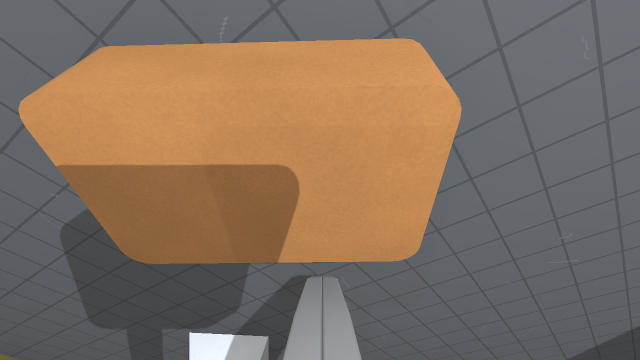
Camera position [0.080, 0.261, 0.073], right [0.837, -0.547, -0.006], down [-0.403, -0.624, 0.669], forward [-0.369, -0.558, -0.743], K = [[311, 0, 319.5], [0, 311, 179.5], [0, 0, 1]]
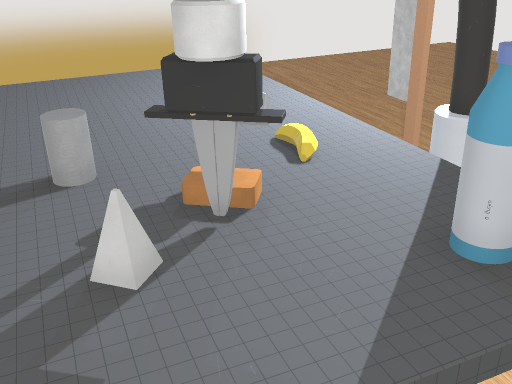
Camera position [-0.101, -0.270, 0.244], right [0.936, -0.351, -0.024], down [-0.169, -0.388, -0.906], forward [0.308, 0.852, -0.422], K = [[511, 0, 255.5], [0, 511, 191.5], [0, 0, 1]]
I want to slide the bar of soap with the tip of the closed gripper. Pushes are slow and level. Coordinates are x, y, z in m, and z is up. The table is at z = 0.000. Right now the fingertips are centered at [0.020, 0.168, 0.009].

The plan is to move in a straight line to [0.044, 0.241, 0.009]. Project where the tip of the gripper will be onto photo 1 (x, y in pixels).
[238, 110]

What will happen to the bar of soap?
It slides along with almost no turn.
